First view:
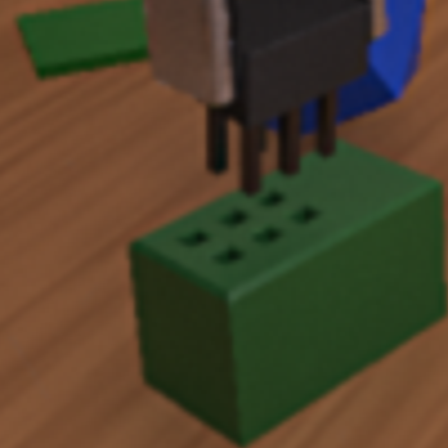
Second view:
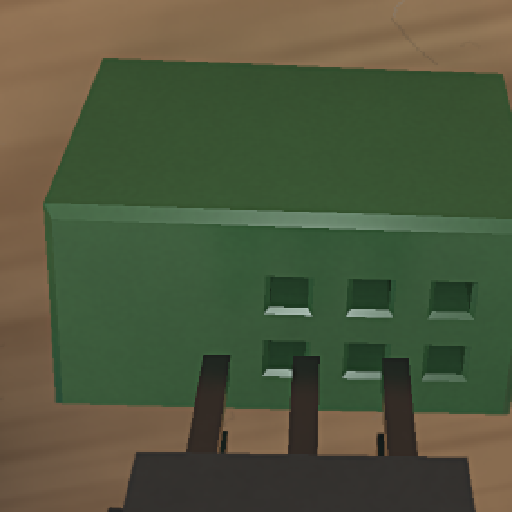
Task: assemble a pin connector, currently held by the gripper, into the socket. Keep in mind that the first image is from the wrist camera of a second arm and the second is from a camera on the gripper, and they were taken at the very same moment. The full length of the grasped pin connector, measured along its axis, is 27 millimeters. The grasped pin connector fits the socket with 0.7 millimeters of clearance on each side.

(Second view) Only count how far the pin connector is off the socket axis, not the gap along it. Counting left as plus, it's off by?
6 mm
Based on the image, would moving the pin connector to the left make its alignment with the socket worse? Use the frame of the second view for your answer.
Yes
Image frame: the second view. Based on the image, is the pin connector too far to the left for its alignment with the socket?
Yes
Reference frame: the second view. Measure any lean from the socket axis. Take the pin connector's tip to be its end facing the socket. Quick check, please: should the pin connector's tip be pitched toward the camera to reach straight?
Yes
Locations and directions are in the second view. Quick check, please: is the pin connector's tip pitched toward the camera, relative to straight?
No
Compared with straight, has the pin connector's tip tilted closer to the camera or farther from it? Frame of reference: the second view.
Farther from the camera.
